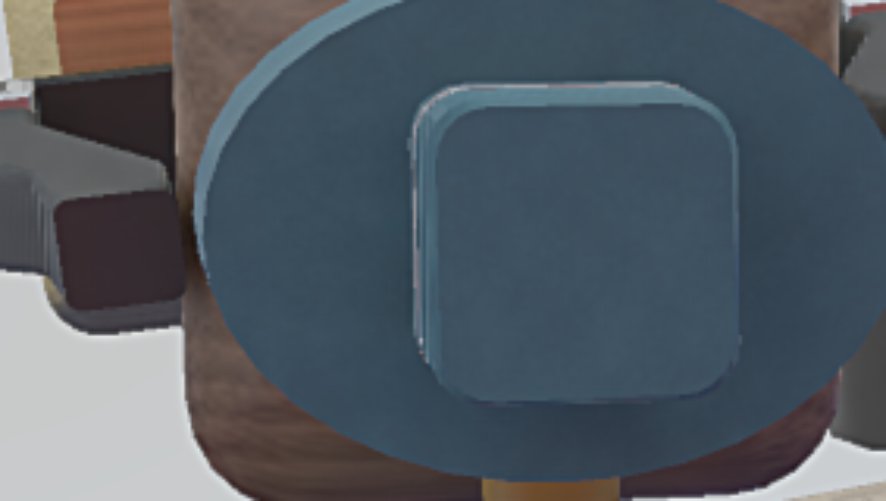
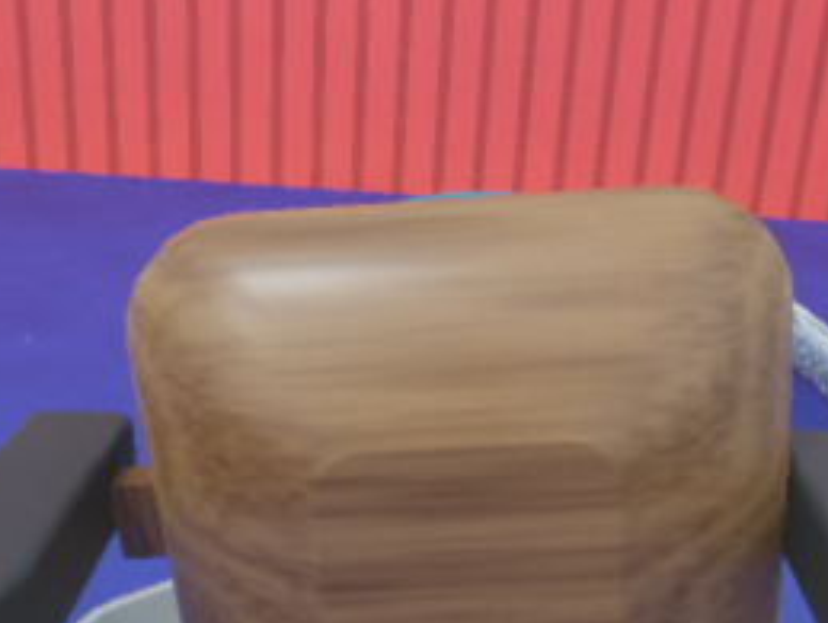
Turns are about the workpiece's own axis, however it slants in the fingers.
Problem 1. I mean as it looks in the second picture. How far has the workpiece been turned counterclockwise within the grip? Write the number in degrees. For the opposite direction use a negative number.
+6

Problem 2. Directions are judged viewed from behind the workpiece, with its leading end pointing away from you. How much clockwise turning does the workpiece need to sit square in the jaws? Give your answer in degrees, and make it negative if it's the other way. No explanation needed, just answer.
+6

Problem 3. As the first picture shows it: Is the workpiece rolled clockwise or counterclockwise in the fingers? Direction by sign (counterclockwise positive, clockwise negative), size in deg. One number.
-6
